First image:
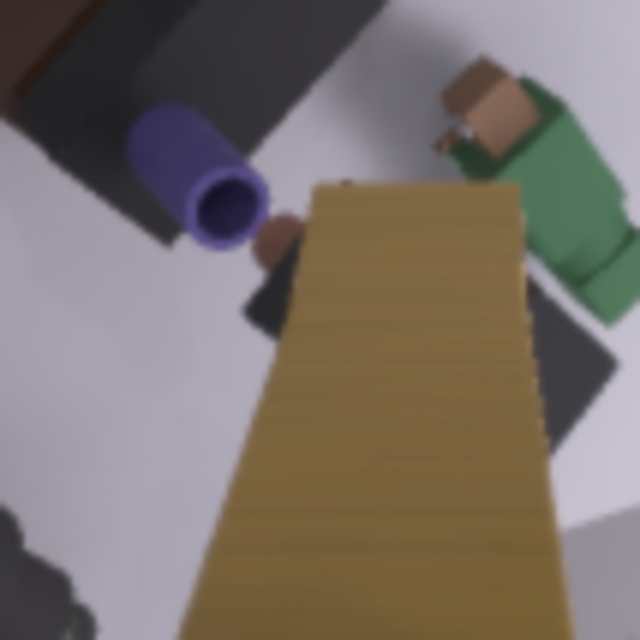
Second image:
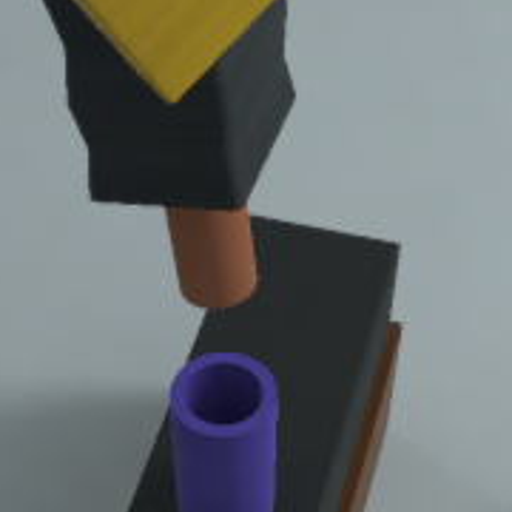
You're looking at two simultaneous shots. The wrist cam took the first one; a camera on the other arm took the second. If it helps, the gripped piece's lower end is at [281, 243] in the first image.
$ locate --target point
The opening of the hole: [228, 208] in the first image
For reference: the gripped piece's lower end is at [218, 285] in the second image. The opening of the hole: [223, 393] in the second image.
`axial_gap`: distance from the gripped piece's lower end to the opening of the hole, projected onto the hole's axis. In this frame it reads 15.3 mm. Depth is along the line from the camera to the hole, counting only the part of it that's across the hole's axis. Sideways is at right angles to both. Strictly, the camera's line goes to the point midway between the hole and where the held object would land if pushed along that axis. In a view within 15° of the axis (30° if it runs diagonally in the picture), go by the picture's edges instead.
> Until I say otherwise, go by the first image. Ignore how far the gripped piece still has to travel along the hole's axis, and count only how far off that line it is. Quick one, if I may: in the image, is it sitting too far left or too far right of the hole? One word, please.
right

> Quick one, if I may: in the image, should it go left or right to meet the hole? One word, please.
left

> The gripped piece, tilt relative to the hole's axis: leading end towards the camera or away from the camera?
away

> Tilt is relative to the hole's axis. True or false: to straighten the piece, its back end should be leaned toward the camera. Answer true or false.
false

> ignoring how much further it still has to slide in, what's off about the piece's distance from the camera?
it's too close

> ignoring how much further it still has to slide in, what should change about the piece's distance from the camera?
make it farther
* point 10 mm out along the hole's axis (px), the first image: [258, 241]
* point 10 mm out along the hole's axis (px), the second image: [222, 335]
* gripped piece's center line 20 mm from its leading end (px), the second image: [191, 114]
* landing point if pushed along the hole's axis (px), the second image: [220, 378]
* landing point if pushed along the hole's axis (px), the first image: [233, 194]
